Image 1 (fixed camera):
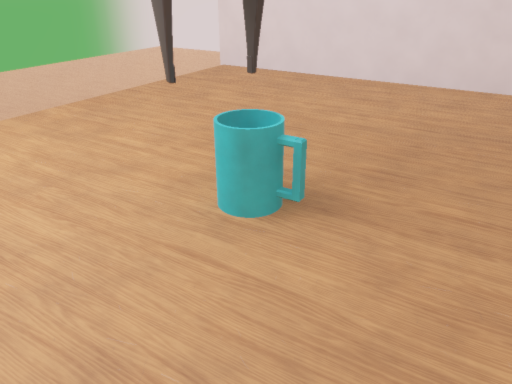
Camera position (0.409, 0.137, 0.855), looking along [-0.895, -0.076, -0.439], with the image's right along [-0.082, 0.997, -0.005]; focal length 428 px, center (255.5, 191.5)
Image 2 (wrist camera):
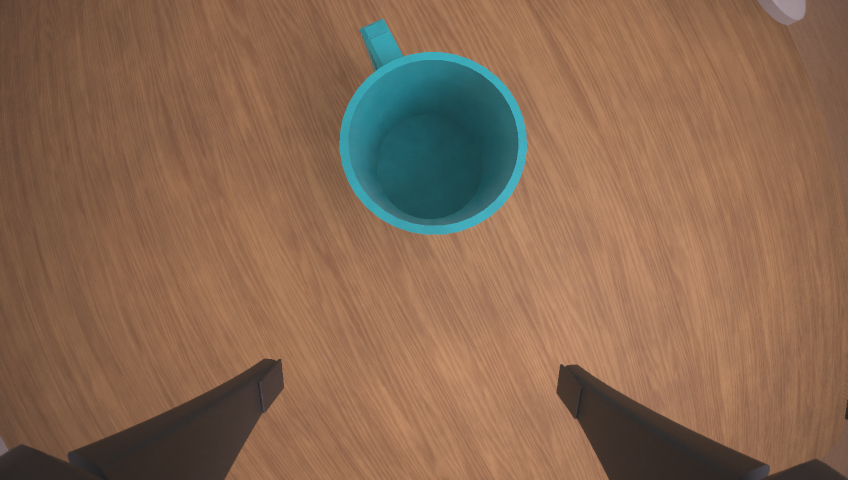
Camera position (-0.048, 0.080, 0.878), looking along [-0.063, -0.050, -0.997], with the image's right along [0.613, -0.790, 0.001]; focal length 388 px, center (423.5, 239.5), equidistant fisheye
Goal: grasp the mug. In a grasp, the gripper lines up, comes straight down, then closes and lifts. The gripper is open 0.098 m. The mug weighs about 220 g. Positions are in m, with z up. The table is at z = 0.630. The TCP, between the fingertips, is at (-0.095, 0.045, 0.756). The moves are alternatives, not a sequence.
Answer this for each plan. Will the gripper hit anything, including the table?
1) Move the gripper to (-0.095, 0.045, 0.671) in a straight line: No
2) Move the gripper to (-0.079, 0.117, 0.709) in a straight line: Yes
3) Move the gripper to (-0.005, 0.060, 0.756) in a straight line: No
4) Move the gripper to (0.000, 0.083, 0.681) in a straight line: Yes
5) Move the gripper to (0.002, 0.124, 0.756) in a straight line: No
